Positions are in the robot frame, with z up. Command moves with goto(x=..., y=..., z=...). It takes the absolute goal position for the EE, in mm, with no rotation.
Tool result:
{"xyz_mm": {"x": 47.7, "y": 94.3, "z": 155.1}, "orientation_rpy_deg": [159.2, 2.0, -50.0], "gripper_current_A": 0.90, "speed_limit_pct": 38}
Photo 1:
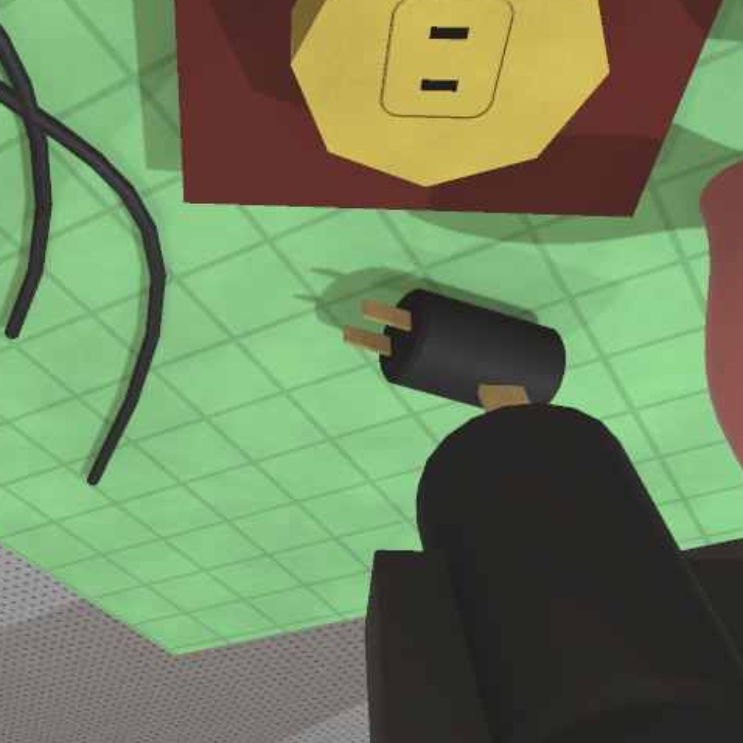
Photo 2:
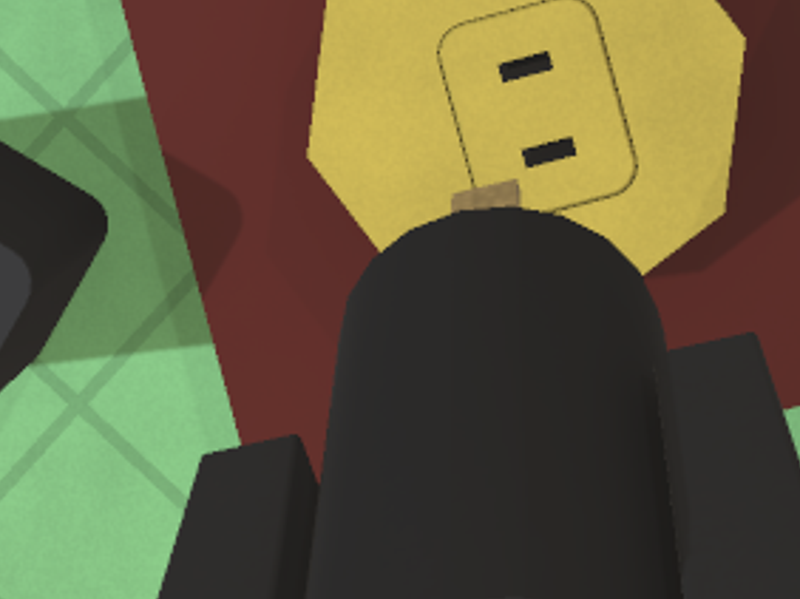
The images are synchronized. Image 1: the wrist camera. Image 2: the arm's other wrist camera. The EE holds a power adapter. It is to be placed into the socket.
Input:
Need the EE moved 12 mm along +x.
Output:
goto(x=59.7, y=94.3, z=155.1)
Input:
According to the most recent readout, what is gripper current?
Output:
0.90 A
